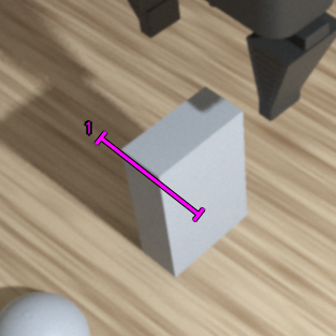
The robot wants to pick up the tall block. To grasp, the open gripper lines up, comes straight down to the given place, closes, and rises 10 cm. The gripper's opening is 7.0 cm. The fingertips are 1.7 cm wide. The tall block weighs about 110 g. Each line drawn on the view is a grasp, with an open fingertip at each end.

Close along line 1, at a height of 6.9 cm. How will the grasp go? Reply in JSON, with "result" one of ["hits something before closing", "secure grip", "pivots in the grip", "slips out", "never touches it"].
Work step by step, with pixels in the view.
Open fingertips: (100, 137) and (198, 214)
Way in: clear.
The fingers overlap it by 1.5 cm from their tips.
Width at the pads: 2.5 cm
Once gripped, the pads press on it head-on.
Weight: about 110 g
Center of mass: (189, 185), 2.4 cm horizontally from the middle of where it's gripped
The pads can hold that.
Answer: {"result": "secure grip"}
